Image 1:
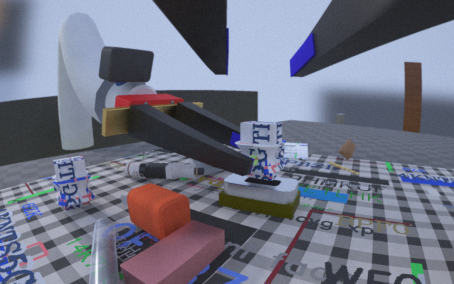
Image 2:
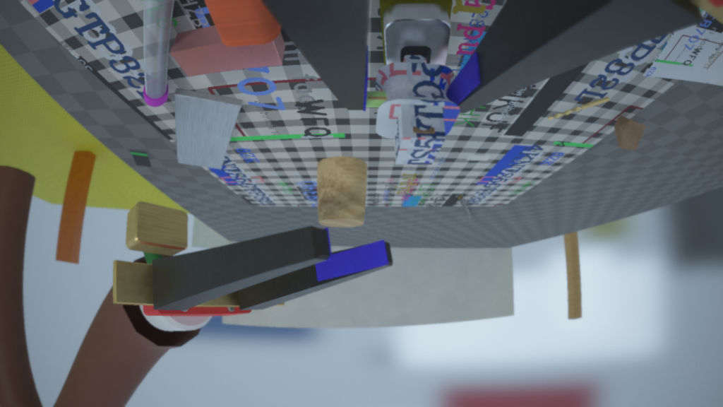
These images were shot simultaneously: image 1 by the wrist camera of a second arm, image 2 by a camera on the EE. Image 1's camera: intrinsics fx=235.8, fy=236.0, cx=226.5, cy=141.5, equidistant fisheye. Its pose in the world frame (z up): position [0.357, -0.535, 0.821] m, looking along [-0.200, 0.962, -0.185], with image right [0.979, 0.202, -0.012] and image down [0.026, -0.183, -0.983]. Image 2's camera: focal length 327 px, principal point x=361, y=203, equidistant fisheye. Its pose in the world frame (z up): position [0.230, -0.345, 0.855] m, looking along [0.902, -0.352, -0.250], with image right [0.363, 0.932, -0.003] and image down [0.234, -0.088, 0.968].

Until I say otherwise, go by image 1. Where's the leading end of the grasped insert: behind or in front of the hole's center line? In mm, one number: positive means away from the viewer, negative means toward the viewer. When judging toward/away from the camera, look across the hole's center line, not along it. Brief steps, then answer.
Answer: Image 1: tip at x=260, y=176, hole at x=262, y=181
Image 2: tip at x=411, y=70, hole at x=415, y=65
Let g be the gap along the axis, d the offset away from image 1's camera, and s the offset to the right in image 1
s ≈ -1.5 mm
In image 1 it looks 3.3 mm out along the axis: 0.94 g + 0.34 d = 3.3
In image 2 it looks -1.8 mm across the axis (right is positive): 0.98 d + 0.22 s = -1.8
Solving: g = 4.1 mm, d = -1.5 mm
Answer: -1.5
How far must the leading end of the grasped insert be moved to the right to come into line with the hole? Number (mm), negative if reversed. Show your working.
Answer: Tip at x=260, y=176, hole at x=262, y=181
Gap along the axis ≈ 4.1 mm
Pushed straight in, it lands at x=260, y=181
Its miss has a component of 2.0 px to the left
Scale that way ≈ 1.32 px/mm
Offset = 2.0 / 1.32 = 1.5 mm
Answer: 1.5
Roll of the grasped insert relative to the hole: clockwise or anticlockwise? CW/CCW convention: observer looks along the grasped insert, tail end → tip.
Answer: Clockwise
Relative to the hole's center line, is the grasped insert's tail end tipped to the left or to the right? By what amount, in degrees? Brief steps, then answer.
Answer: Tip at x=260, y=176
30 mm back along its center line: x=261, y=137
If it were straight, that would be at x=261, y=137
The difference has a component of 0.3 px to the left
At about 1.38 px/mm, that's 0.3 / 1.38 = 0.2 mm
Its tail end leans asin(0.2 / 30) = 0° that way
Answer: 0°
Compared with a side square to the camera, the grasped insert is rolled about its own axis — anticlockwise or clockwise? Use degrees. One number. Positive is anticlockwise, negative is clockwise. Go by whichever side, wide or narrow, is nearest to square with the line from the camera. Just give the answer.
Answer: -25
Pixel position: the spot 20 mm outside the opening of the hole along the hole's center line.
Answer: x=263, y=155
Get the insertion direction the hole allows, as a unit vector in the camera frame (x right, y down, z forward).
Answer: [0.01, 0.98, 0.18]
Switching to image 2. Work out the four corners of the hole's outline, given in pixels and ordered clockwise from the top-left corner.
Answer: x=401, y=47, x=430, y=46, x=426, y=81, x=401, y=81
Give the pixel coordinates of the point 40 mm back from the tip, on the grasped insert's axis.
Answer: x=418, y=151
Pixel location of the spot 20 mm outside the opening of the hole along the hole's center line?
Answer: x=418, y=101
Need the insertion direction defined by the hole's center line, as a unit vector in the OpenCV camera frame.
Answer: [0.00, -0.97, 0.25]
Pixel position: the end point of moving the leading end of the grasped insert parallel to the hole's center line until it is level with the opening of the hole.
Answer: x=411, y=64
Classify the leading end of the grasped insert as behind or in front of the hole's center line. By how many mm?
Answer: In front, 1.2 mm
